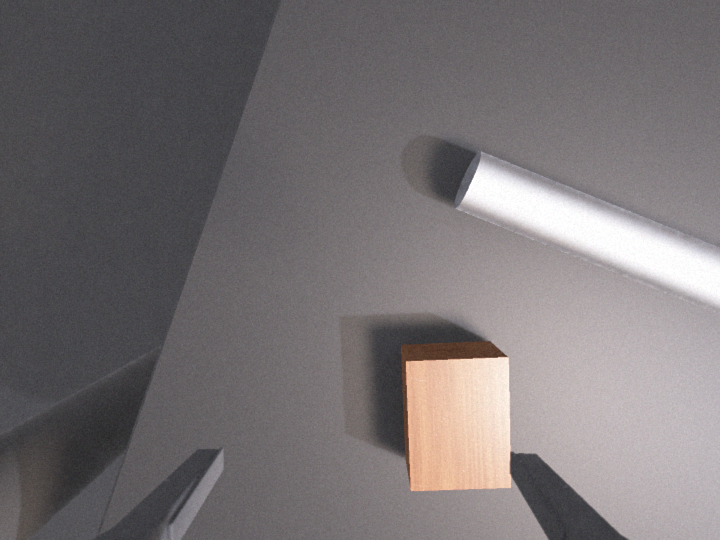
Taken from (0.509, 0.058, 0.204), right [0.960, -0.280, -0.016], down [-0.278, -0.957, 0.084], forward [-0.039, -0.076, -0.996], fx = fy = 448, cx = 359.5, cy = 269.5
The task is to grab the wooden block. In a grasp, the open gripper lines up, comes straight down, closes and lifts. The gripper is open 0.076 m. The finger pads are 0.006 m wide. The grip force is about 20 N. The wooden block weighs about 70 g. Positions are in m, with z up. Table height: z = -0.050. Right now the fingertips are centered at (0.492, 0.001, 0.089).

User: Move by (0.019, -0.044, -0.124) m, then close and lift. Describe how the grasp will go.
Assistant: A finger hits the wooden block on the way in.

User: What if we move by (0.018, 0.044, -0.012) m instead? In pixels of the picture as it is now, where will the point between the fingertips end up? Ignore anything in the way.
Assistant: (383, 277)

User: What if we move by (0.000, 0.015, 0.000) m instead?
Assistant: (350, 407)

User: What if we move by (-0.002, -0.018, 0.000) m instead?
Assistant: (378, 524)

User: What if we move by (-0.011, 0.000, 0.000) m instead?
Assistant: (325, 471)
